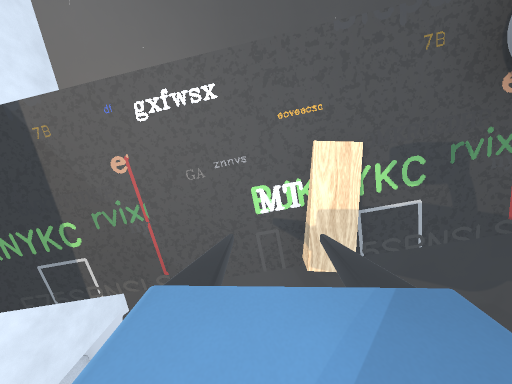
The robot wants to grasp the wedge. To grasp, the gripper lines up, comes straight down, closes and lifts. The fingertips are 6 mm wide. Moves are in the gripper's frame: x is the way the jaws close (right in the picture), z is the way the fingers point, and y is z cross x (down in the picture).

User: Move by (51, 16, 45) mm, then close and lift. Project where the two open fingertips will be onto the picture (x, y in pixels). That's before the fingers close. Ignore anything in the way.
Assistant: (293, 231) and (358, 231)

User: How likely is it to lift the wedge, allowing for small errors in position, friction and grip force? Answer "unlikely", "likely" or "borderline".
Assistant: likely

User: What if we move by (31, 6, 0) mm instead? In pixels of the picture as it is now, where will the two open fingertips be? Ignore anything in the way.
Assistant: (275, 245) and (361, 245)

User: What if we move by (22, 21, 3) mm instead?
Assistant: (263, 260) and (346, 261)

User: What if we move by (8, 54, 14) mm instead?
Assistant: (248, 286) and (321, 287)

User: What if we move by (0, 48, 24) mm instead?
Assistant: (239, 273) and (308, 273)
